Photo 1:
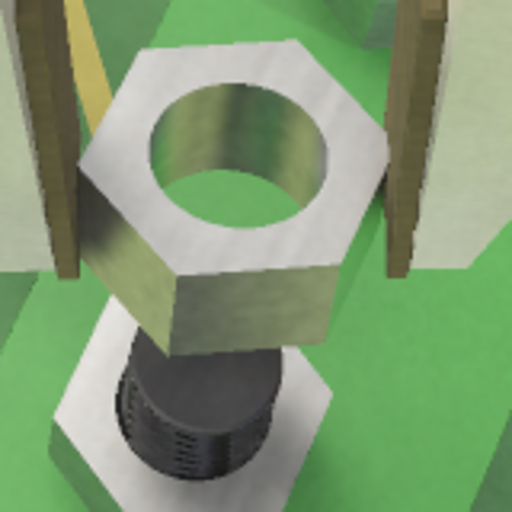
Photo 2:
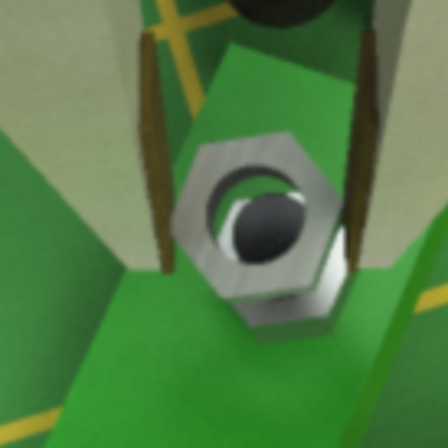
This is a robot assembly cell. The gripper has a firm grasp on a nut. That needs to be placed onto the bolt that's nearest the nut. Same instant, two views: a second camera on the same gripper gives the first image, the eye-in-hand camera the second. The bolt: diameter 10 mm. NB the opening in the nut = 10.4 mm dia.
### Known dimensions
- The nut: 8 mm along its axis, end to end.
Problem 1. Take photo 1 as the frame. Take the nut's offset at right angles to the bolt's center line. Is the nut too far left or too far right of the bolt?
left

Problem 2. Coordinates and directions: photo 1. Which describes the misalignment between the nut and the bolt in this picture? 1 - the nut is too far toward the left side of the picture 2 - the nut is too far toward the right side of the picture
1

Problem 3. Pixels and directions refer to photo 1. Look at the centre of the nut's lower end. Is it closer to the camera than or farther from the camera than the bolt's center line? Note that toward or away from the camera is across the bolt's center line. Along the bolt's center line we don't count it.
Farther

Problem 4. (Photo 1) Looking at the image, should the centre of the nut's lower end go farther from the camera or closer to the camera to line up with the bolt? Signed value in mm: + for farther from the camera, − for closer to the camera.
-3

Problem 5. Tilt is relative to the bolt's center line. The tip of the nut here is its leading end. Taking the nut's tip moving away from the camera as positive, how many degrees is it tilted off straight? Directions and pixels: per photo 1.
-13°

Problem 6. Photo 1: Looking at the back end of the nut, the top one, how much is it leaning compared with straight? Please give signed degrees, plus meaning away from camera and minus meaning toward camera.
+13°
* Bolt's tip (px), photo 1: (207, 359)
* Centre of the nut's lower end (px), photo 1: (226, 240)
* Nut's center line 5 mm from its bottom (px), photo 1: (233, 190)
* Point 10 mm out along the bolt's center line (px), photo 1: (224, 304)
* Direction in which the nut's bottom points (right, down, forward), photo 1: [-0.07, 0.55, 0.83]
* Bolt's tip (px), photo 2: (272, 230)
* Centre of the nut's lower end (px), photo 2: (262, 224)
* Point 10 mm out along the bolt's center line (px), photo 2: (263, 198)
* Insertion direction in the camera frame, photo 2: [0.12, 0.30, 0.95]
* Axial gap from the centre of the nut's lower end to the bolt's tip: 11 mm
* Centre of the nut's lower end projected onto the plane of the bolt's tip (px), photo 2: (273, 259)
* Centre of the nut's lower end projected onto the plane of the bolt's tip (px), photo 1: (207, 306)

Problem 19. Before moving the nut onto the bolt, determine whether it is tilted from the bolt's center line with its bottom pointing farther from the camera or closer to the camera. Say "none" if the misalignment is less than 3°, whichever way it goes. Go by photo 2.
Farther
